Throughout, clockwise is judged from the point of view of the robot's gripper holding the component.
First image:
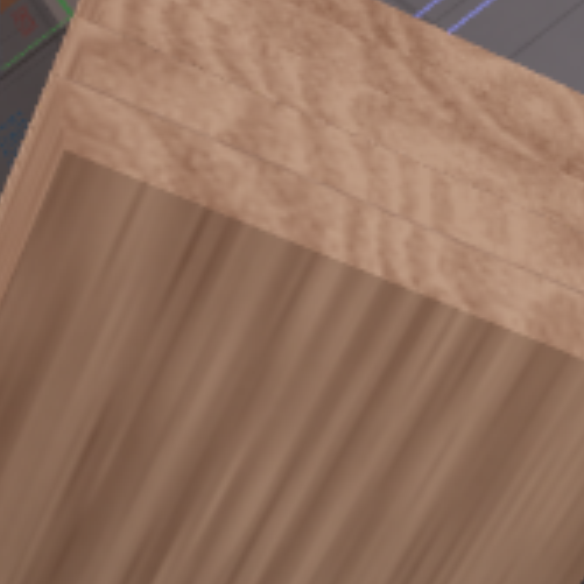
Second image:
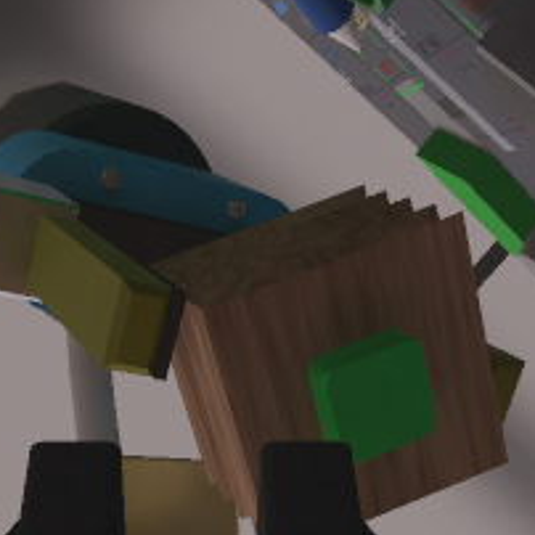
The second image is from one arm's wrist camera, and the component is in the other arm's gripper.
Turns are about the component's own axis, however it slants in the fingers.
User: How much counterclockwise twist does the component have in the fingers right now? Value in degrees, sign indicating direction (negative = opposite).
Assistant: -32

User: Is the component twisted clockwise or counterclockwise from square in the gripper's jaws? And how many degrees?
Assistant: 32° clockwise
